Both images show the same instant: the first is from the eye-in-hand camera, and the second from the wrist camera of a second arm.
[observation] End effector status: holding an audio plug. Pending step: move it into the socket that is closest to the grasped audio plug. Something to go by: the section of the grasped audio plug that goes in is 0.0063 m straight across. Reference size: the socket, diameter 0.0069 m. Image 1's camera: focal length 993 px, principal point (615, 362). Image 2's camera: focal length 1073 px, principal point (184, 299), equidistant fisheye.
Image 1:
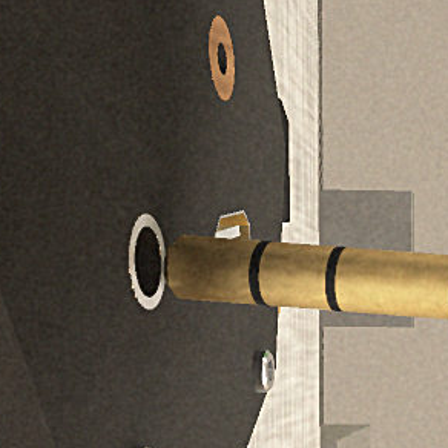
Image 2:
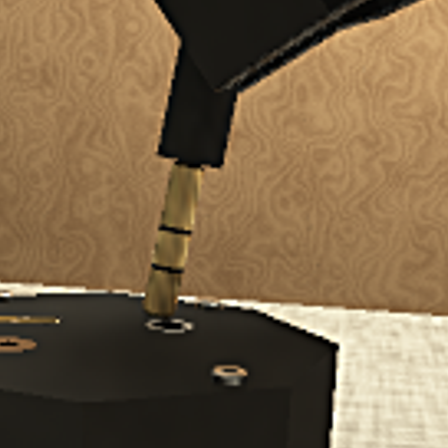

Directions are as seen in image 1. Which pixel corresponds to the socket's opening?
(148, 261)
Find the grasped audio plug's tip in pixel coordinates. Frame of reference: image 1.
(174, 266)
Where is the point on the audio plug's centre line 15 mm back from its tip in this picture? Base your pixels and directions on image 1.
(321, 277)
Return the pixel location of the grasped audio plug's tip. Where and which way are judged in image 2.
(157, 316)
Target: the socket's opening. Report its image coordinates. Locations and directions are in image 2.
(169, 325)
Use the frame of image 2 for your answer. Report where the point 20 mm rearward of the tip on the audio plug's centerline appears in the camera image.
(178, 214)
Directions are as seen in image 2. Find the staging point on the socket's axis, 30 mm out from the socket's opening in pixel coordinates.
(176, 169)
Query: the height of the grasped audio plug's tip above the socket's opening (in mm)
1.7
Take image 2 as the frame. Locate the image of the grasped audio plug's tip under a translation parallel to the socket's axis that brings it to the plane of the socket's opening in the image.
(157, 324)
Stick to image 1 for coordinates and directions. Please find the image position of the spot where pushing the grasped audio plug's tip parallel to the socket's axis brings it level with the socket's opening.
(157, 266)
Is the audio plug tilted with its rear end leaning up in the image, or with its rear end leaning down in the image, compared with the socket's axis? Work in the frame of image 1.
down
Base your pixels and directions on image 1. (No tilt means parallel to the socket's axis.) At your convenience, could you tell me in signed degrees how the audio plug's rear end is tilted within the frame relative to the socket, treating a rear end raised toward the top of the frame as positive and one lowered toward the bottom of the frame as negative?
-4°
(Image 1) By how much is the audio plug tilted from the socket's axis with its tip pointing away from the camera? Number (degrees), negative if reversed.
9
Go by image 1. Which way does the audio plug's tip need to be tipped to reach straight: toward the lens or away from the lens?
Toward the lens, by 9°.
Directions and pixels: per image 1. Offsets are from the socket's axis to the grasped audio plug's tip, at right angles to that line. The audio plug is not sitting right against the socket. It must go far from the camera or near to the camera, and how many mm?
Near to the camera, by 2.4 mm.
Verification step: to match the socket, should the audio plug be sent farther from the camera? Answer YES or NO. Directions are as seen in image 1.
NO
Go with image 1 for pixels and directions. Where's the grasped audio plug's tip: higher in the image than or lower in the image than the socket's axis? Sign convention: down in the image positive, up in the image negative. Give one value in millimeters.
0.4
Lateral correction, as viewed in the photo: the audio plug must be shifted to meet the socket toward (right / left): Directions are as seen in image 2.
Right
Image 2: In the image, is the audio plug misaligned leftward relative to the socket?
Yes
